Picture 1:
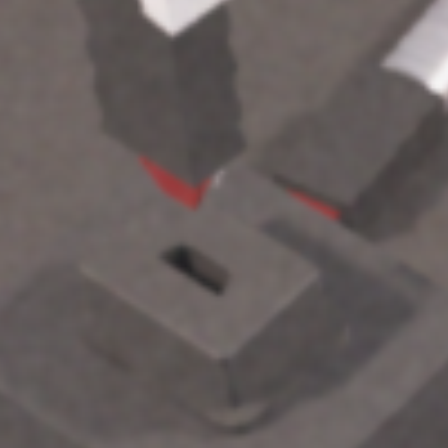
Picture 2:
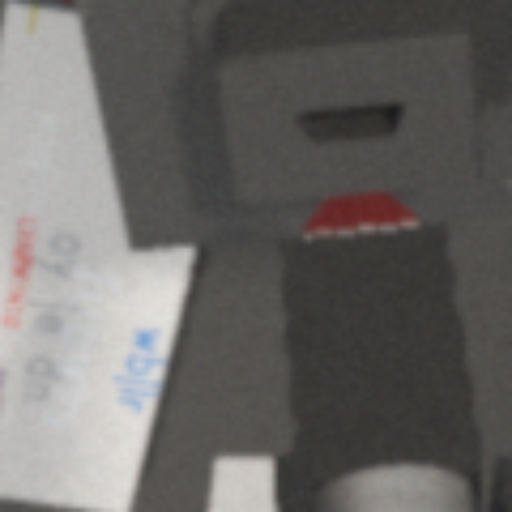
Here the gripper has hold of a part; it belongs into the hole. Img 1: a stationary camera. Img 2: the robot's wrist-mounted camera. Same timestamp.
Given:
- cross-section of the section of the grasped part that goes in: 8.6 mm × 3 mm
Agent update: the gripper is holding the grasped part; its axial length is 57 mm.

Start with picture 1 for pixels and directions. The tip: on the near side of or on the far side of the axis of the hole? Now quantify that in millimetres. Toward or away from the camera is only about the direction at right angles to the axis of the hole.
Near side, 0.1 mm
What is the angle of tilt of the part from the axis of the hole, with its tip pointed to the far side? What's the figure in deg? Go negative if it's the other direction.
-4
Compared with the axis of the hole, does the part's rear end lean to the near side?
No
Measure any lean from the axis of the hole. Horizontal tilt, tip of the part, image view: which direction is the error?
Left
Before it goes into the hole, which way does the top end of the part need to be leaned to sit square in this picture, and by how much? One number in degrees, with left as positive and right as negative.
3°
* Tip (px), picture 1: (183,196)
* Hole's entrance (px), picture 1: (198,265)
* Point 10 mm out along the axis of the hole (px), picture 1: (183,197)
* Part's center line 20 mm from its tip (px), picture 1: (158,36)
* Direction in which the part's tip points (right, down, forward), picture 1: [0.01, 0.57, 0.82]
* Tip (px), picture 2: (357,201)
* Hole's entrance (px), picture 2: (352,124)
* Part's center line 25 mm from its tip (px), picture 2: (385,445)
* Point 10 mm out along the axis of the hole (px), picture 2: (358,199)
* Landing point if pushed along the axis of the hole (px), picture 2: (351,125)
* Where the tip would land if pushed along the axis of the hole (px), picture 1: (198,266)
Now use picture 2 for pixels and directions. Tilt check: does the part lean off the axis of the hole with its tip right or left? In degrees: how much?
Left, 1 degree
